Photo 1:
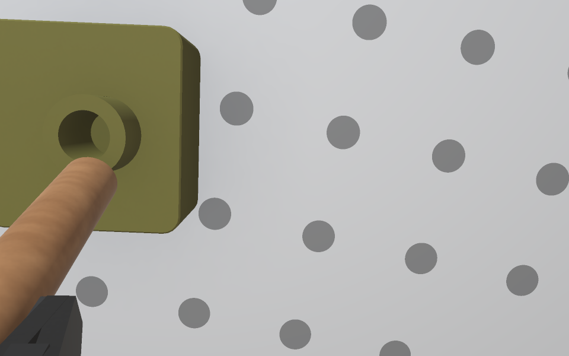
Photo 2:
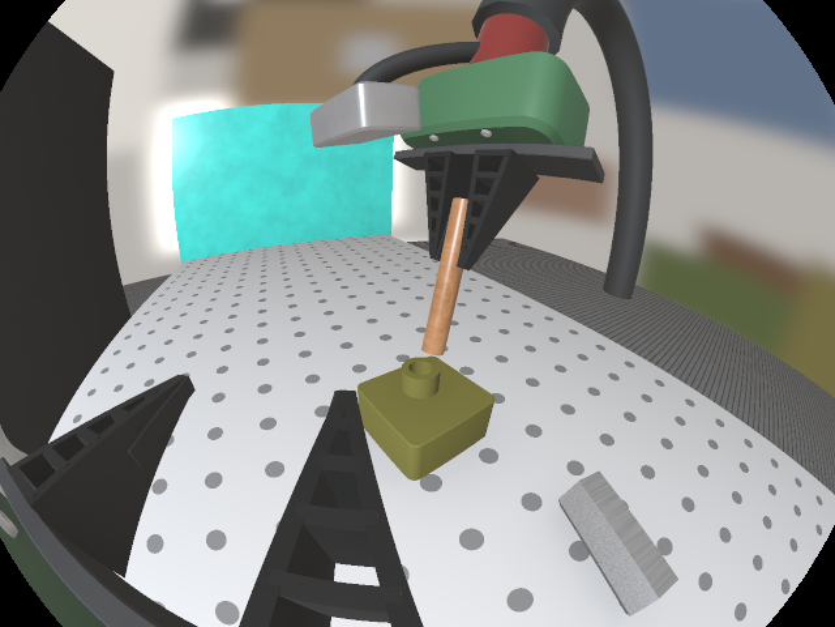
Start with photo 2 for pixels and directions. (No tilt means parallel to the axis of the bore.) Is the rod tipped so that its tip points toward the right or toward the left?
Its tip points toward the left.
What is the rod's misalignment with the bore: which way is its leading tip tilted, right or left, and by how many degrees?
Left, 9 degrees
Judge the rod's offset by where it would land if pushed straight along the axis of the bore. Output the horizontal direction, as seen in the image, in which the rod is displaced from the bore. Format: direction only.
right
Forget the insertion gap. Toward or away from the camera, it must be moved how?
Toward the camera
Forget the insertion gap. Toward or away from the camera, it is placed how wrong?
Too far away from the camera
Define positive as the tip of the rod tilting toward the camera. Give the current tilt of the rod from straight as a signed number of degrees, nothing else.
14
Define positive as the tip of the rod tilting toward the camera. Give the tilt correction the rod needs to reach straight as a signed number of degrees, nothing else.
-14
